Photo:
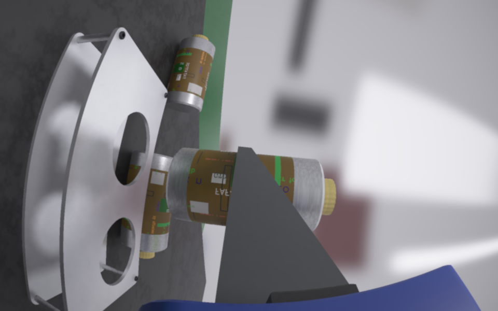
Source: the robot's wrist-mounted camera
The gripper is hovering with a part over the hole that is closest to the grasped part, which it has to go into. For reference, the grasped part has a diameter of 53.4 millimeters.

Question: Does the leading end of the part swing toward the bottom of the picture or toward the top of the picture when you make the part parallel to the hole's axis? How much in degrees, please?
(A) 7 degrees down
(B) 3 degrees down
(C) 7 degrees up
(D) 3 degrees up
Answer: D

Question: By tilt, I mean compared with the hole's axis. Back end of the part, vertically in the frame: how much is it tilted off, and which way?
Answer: 3°, up

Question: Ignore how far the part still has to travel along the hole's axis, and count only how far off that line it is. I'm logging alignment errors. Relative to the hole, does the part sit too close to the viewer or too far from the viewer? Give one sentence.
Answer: It sits too far from the viewer.

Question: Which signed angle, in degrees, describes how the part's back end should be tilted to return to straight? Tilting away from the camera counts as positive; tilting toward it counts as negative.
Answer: +4°

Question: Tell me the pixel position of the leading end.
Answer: [179, 183]

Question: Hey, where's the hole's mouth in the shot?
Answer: [133, 149]

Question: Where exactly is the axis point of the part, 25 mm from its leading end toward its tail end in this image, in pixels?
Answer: [211, 187]

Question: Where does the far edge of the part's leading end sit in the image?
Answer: [189, 183]

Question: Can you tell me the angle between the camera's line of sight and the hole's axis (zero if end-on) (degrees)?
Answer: 61 degrees

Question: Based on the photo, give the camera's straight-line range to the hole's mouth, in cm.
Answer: 16.8 cm

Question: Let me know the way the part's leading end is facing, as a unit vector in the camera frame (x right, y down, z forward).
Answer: [-0.99, -0.09, 0.05]

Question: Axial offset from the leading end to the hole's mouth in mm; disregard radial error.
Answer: 36 mm

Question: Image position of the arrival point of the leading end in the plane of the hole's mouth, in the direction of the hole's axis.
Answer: [137, 174]
